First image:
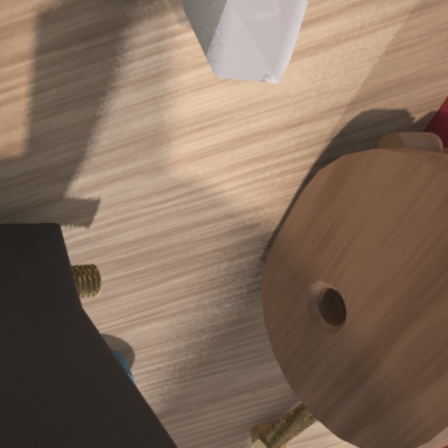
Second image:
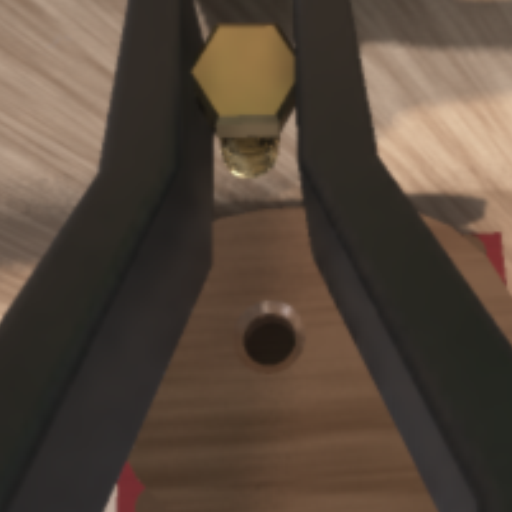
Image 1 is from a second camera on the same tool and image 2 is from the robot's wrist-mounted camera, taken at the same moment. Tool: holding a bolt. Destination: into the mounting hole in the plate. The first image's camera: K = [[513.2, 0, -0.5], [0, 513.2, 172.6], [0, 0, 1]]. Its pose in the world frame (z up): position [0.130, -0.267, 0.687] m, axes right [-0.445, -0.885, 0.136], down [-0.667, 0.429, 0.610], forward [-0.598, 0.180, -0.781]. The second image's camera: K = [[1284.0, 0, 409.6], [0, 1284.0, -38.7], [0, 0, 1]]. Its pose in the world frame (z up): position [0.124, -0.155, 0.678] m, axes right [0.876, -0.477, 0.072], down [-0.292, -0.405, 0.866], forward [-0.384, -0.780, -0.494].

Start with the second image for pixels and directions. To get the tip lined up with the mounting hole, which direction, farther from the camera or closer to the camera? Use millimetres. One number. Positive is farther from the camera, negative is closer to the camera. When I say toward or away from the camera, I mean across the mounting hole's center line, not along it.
-8.9
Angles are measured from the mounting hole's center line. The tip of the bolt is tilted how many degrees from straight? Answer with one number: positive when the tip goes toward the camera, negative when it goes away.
-4.5°
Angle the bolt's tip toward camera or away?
toward
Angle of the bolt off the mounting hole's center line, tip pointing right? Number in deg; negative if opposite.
-1.8
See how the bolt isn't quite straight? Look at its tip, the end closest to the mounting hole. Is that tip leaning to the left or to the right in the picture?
Left
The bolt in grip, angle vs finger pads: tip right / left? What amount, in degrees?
4.7° left
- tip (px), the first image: (95, 279)
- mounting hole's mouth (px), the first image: (325, 307)
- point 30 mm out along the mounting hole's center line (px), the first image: (169, 317)
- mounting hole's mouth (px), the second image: (269, 336)
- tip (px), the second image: (250, 151)
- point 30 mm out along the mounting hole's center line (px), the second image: (257, 267)
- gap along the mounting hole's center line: 40.5 mm
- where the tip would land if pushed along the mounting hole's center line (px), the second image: (267, 266)
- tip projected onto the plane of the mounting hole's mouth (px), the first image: (296, 269)
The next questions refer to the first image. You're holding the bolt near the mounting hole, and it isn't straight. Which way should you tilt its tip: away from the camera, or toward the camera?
toward
